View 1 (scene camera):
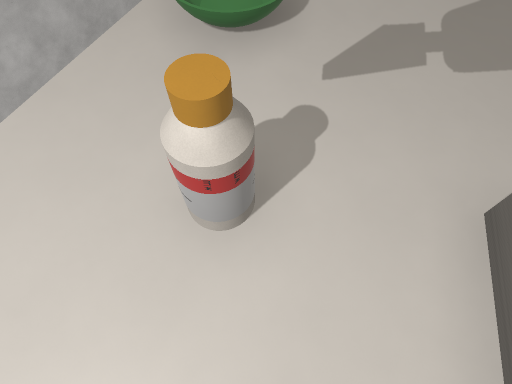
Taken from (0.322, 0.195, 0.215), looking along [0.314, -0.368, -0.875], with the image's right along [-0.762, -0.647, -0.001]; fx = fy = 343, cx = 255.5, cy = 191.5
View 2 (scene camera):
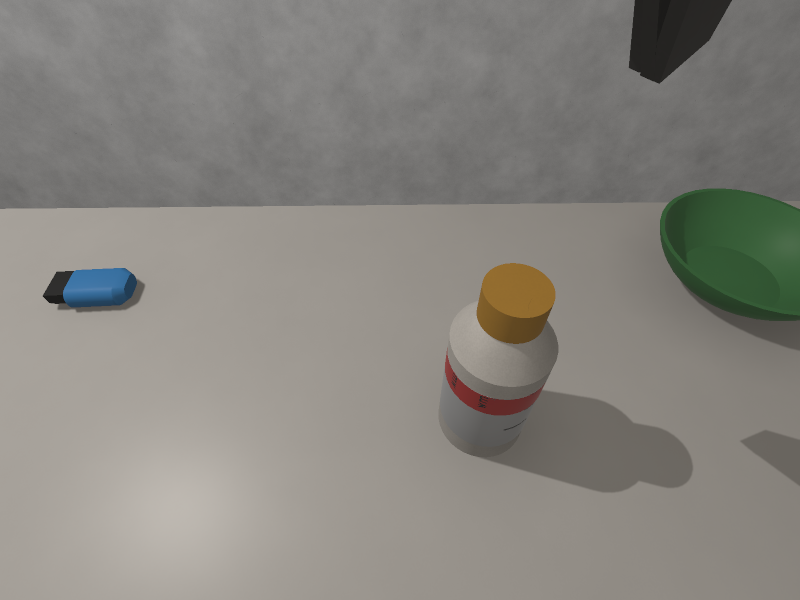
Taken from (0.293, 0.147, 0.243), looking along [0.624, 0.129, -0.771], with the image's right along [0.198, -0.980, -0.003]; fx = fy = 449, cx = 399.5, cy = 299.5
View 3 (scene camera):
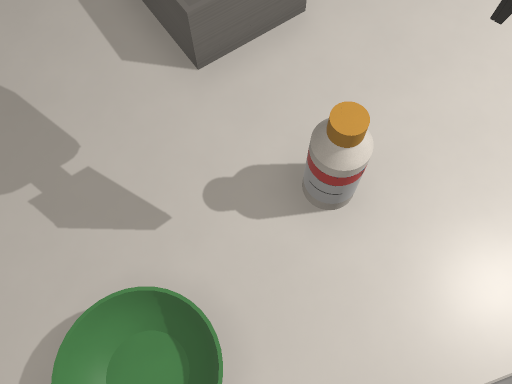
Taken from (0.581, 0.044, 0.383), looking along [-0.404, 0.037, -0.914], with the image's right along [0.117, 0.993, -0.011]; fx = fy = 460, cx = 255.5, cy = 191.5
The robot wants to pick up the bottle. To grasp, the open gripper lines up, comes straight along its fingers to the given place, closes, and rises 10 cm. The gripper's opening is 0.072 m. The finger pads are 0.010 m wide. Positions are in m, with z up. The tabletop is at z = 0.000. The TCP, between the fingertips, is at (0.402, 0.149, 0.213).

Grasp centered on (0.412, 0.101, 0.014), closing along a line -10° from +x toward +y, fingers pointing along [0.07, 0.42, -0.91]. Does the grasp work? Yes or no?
No
